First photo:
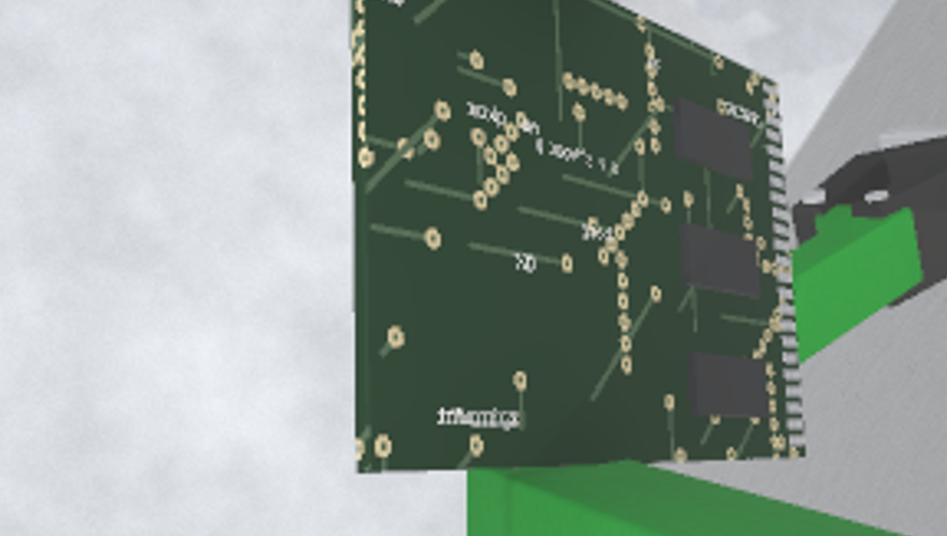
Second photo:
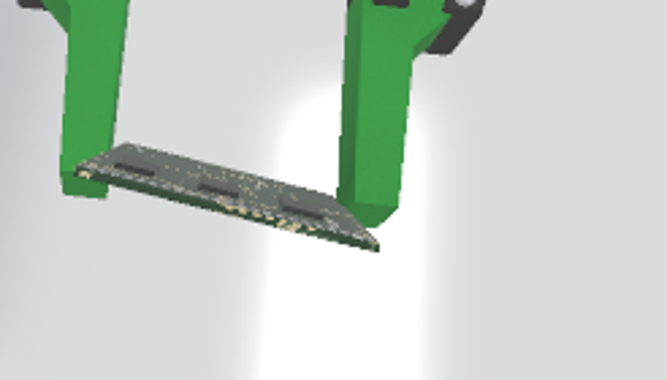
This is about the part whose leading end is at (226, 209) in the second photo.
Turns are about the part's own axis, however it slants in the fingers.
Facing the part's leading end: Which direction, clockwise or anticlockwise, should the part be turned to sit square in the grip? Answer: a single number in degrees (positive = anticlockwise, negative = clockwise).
7.7
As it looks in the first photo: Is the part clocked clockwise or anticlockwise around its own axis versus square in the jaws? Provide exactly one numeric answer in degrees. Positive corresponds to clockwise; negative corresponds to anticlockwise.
-7.7
